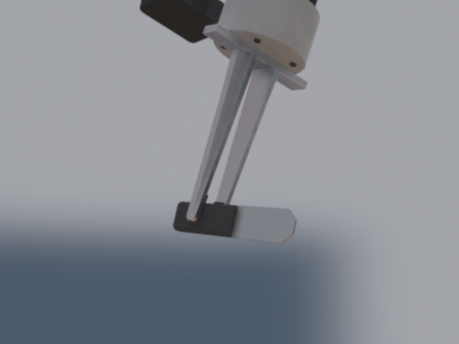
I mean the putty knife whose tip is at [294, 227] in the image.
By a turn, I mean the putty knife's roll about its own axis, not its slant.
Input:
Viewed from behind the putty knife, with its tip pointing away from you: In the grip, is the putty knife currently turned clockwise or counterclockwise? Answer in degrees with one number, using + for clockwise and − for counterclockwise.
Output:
6.6
